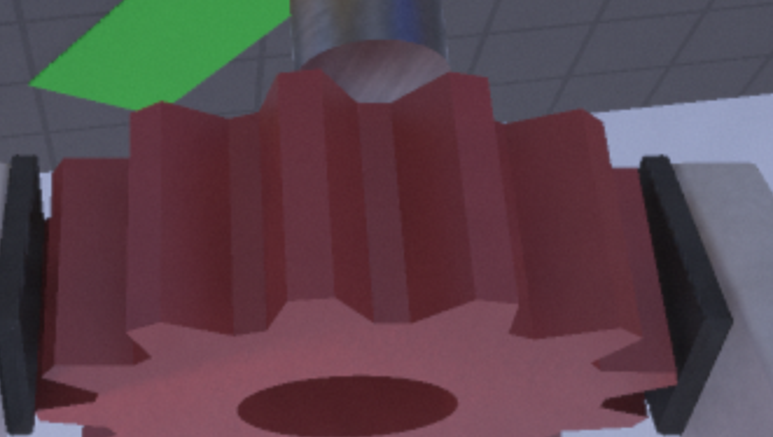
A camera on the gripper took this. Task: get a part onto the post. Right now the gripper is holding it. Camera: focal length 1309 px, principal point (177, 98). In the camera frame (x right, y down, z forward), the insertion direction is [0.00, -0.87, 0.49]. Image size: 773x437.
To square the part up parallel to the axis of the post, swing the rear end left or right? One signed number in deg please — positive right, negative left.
0.0
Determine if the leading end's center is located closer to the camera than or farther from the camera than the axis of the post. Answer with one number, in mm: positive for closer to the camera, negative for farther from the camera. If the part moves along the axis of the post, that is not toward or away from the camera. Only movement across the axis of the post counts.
-2.6
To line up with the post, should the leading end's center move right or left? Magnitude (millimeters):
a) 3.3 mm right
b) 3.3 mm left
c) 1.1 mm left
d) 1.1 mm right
a
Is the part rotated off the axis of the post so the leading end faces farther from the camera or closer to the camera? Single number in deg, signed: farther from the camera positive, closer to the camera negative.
-0.2
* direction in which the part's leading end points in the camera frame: [0.00, -0.87, 0.49]
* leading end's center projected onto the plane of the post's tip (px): (326, 102)
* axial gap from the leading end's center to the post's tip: 8.9 mm
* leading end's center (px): (334, 215)
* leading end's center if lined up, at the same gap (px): (381, 196)
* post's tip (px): (371, 80)
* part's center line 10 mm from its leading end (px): (343, 357)
